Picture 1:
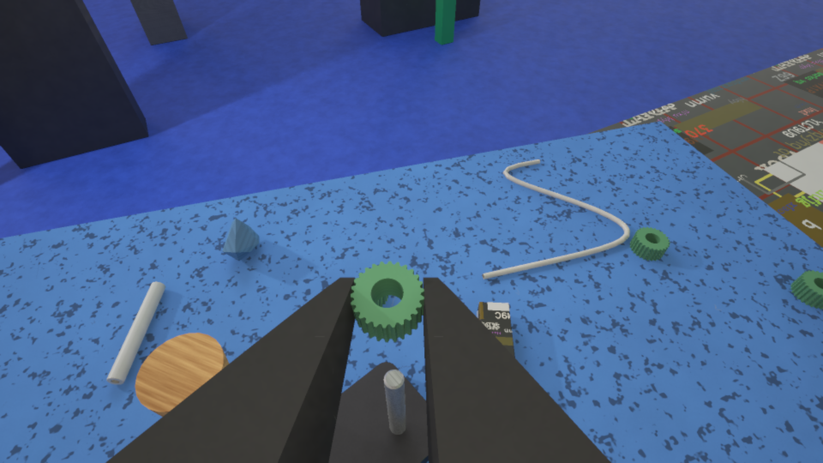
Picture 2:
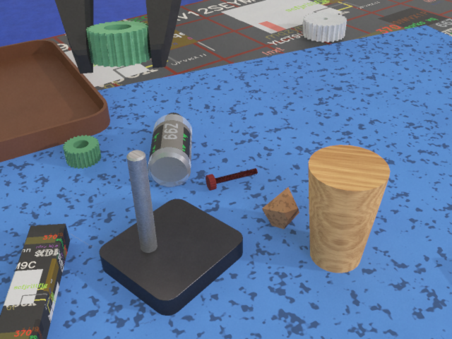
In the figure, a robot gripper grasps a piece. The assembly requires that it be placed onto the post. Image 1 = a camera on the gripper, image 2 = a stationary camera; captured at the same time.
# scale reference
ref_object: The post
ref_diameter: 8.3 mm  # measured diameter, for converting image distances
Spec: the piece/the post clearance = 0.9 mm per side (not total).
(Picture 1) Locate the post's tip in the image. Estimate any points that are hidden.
(393, 378)

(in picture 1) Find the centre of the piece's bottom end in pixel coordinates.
(389, 309)

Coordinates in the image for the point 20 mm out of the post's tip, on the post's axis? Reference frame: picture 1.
(392, 355)

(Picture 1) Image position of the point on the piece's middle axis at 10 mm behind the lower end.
(387, 295)

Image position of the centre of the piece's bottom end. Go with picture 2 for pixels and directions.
(121, 58)

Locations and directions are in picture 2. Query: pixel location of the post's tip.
(135, 154)

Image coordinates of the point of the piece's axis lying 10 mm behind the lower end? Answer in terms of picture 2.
(118, 31)

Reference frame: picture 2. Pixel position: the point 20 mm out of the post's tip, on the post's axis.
(130, 114)

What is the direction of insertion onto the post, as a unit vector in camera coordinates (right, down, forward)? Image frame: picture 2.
[0.01, 0.81, 0.58]

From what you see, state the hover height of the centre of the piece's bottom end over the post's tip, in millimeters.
46

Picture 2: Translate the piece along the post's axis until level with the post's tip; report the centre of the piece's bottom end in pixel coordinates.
(135, 158)

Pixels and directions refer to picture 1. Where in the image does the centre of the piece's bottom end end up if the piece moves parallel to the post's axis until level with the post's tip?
(394, 370)

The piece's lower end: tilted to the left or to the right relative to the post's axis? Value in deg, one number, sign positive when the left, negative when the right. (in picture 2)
1.0

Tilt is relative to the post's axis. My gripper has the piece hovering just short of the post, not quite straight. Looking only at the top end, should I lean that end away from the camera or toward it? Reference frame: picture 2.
Toward the camera.

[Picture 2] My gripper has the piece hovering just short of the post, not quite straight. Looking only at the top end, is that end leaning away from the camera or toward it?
Away from the camera.

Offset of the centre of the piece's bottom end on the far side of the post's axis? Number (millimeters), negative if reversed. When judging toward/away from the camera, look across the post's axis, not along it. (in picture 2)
-3

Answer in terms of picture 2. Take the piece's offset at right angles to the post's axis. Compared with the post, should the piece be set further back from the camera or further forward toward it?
Further back

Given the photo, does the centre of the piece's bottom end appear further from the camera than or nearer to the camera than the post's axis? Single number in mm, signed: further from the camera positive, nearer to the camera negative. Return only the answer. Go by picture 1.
3

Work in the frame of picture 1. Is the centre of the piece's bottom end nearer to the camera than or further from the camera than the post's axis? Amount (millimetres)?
3 mm further
